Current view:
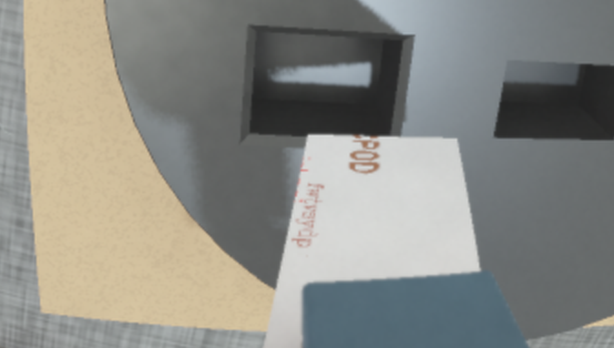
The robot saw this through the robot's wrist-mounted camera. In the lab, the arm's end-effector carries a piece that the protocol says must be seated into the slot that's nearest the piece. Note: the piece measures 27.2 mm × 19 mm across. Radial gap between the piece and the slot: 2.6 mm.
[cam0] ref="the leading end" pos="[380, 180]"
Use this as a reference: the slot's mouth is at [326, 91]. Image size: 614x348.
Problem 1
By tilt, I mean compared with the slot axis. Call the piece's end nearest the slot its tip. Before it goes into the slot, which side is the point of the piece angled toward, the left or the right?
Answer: It's angled toward the right.

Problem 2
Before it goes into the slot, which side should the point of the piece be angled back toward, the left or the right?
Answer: It should be angled back toward the left.

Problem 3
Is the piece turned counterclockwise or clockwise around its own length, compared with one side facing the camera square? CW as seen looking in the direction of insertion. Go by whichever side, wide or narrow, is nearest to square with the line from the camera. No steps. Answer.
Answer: Clockwise

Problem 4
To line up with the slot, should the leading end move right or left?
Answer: Left

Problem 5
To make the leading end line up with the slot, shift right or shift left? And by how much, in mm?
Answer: Left, 5.5 mm

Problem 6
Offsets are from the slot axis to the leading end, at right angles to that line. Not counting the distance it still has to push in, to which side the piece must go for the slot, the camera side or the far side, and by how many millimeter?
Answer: To the camera side, 8.3 mm.

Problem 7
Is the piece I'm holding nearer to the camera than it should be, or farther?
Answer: It's farther than it should be.

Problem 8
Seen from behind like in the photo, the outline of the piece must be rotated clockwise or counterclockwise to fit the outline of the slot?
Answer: clockwise
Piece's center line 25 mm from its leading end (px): [378, 259]
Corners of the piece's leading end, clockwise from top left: [311, 135], [453, 139], [445, 221], [311, 217]
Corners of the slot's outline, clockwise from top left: [256, 34], [405, 43], [391, 144], [249, 137]
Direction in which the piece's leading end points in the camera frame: [0.16, -0.31, 0.94]
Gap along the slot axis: 30.0 mm
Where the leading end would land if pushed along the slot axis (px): [359, 117]
